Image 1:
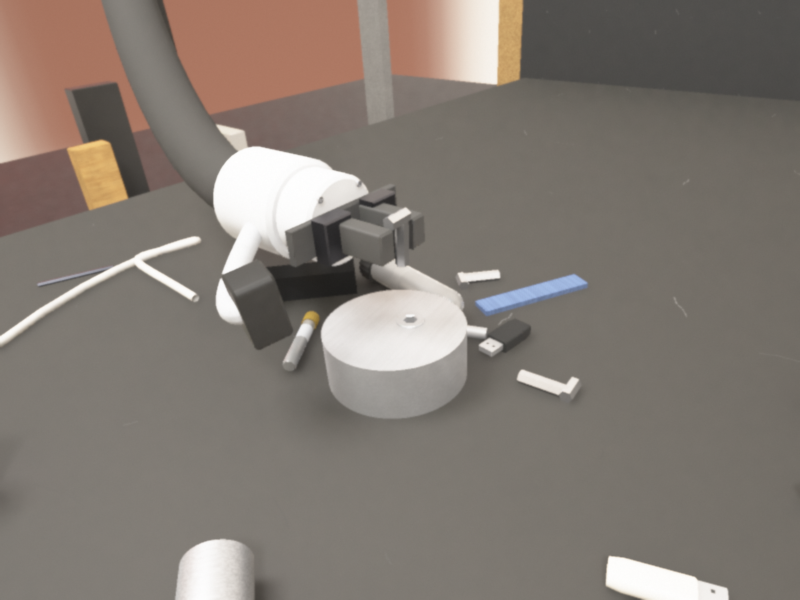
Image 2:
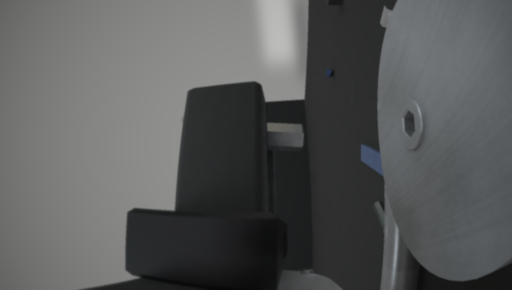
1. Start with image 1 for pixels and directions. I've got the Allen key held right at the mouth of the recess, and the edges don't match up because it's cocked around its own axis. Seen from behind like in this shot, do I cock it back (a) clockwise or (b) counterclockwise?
b
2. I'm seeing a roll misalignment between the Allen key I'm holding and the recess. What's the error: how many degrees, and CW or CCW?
10° CW
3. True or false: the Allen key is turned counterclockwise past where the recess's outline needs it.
False
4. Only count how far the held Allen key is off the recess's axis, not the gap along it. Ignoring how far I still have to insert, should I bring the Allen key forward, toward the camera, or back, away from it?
I should bring it forward.
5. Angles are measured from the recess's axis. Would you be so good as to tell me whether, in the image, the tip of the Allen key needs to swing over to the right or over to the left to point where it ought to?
It needs to swing 2° over to the right.
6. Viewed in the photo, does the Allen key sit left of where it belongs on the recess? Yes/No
Yes
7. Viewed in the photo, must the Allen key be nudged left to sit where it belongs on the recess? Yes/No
No
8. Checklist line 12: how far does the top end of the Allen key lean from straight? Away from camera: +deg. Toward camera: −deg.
-6°
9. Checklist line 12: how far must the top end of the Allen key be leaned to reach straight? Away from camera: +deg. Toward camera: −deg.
6°
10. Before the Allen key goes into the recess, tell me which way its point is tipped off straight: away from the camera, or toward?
Away
